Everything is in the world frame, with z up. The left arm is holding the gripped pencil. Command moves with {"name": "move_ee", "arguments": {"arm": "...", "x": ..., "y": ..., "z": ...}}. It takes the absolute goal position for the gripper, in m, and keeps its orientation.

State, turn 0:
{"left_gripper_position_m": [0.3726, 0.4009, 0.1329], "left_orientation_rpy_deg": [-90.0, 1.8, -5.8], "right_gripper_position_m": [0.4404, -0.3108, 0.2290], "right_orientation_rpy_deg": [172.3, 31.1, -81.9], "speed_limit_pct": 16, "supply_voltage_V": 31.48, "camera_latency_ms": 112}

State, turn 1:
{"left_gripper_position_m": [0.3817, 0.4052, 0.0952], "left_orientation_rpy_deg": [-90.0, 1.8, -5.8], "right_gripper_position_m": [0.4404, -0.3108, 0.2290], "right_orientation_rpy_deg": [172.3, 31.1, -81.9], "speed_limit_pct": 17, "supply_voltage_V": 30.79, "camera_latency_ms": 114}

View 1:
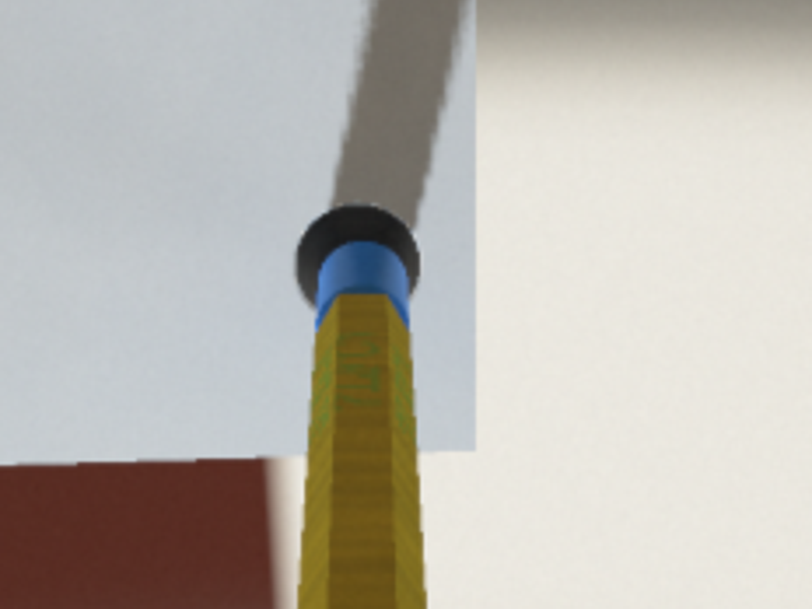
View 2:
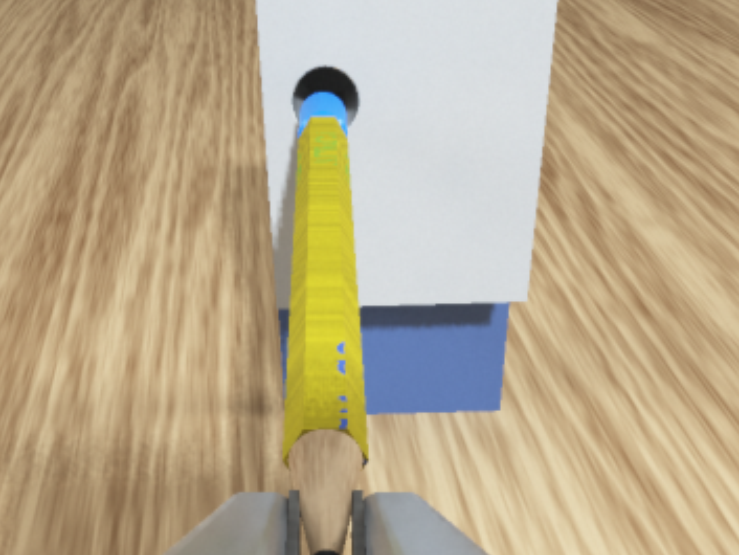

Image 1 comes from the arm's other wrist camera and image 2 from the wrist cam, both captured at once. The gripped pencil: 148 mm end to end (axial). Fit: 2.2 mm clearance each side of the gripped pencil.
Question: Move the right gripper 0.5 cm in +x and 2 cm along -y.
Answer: {"name": "move_ee", "arguments": {"arm": "right", "x": 0.4454, "y": -0.3308, "z": 0.2290}}

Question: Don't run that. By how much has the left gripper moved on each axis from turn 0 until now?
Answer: [0.0091, 0.0043, -0.0377]

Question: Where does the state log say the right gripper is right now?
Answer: [0.4404, -0.3108, 0.2290]
